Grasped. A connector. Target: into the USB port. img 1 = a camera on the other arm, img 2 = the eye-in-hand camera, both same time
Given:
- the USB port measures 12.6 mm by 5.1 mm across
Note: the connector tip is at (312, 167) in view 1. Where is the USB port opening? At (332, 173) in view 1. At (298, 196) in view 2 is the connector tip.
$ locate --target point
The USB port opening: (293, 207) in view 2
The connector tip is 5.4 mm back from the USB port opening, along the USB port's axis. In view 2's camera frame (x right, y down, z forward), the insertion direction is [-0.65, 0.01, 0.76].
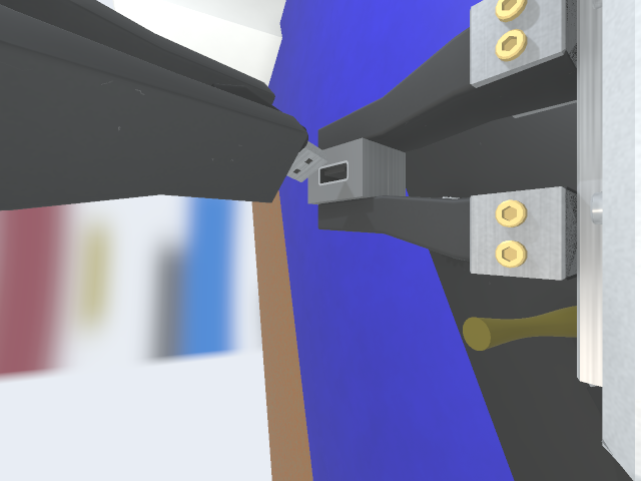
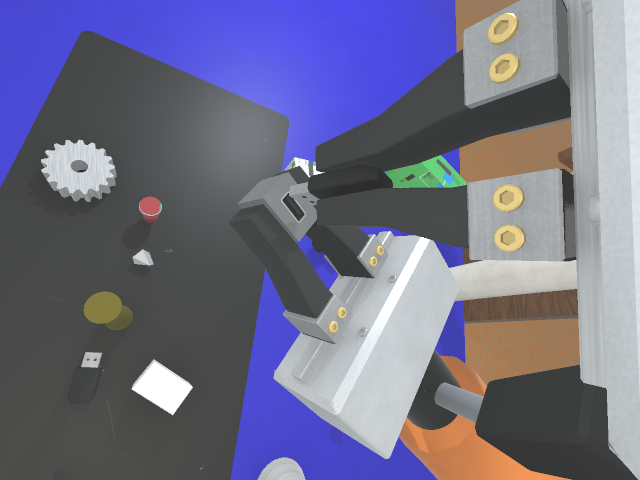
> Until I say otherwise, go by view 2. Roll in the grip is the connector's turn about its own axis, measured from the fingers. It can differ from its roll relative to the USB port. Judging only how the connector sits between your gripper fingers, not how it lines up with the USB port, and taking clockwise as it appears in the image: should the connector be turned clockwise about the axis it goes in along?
No

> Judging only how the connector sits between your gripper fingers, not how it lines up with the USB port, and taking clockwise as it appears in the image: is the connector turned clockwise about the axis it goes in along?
Yes

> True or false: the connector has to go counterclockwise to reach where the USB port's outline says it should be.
False.

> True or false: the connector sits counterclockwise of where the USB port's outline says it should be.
True.

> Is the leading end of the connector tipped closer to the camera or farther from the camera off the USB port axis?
closer
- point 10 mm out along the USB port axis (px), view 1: (309, 168)
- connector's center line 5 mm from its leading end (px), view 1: (302, 161)
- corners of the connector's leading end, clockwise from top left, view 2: (289, 185), (308, 197), (306, 206), (288, 195)
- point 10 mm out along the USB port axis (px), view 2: (308, 205)
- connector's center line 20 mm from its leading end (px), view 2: (338, 189)
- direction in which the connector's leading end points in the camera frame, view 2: [-0.80, 0.06, 0.60]
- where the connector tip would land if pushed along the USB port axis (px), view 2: (291, 197)
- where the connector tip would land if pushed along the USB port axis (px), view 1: (324, 169)
